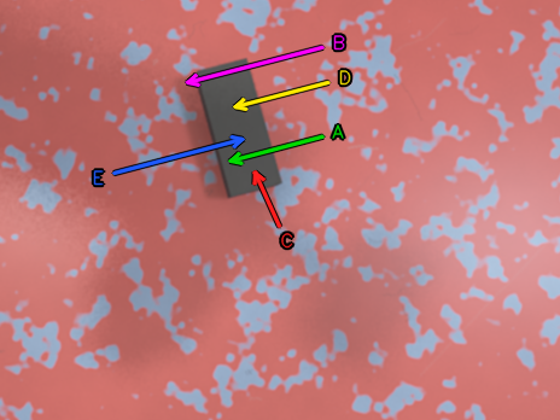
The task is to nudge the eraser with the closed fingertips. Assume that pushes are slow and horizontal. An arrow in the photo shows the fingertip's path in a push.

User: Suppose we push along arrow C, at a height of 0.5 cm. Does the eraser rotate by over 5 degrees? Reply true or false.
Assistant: false
